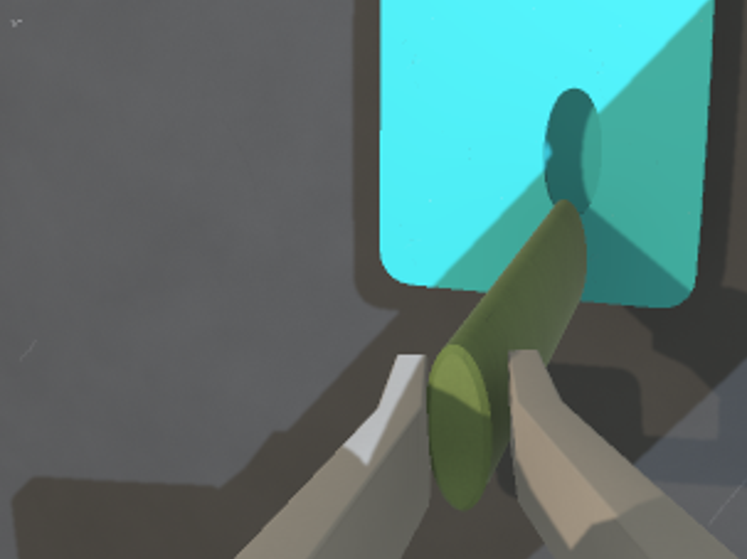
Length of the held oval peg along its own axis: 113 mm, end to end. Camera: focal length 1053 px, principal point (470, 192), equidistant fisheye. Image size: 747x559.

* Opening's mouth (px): (572, 153)
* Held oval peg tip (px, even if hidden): (565, 255)
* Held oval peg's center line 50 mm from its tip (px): (529, 315)
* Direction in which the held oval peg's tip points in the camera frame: [0.25, -0.21, 0.95]

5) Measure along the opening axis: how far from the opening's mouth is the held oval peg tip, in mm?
Can't tell exactly from nearly end-on: about 0 to 23 mm. A side view would settle it.
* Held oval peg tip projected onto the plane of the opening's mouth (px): (570, 248)

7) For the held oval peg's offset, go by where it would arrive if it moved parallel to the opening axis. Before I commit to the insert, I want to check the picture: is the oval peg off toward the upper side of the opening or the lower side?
It's off toward the lower side in the picture.

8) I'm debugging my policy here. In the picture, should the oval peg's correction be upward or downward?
Upward

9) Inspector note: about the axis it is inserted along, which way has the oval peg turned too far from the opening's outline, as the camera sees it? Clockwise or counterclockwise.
counterclockwise

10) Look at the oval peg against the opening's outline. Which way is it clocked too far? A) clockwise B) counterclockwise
B

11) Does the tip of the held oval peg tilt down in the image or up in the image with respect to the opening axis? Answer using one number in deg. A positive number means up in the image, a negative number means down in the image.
-0.6

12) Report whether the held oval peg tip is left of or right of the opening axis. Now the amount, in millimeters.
0 mm
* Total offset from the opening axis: 27 mm
